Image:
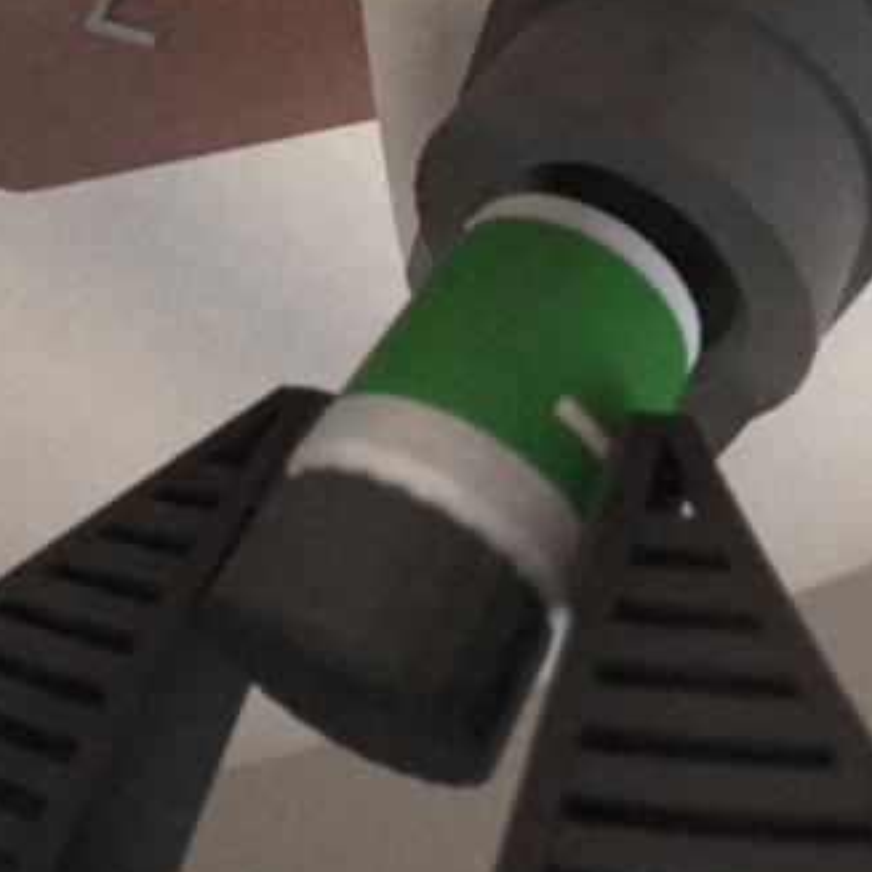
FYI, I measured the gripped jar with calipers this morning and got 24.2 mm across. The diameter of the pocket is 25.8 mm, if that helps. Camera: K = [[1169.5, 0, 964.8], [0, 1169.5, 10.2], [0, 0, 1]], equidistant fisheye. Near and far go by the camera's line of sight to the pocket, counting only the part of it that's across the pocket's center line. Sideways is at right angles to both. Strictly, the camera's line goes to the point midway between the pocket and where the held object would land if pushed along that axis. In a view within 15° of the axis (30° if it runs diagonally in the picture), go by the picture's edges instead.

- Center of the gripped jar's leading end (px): (583, 288)
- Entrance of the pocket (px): (603, 280)
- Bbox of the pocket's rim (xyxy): [487, 174, 729, 371]
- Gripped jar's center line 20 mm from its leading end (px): (490, 442)
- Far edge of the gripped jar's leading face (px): (550, 344)
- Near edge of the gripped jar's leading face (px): (622, 224)
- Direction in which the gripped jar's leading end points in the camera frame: [0.15, -0.45, 0.88]
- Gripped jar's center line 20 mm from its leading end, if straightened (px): (484, 452)

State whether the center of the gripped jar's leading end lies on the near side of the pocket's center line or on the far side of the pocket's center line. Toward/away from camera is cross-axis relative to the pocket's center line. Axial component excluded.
Near side

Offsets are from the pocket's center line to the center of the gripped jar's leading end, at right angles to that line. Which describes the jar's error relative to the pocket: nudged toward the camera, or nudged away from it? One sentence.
It's nudged toward the camera.

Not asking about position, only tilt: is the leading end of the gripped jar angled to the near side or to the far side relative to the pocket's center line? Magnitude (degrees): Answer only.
5.7 degrees to the far side

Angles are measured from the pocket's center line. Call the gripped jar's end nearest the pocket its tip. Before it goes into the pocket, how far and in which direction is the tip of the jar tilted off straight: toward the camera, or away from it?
5.7° away from the camera

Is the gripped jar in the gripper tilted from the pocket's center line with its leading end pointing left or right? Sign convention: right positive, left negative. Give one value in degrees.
-0.1
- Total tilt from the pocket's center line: 5.7 degrees
